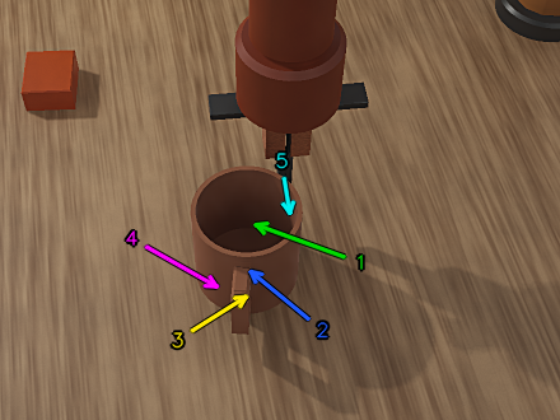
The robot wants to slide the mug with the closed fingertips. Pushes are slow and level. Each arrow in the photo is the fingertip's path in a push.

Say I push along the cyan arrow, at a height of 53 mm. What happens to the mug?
It slides, and turns clockwise by about 15° (seen from above).
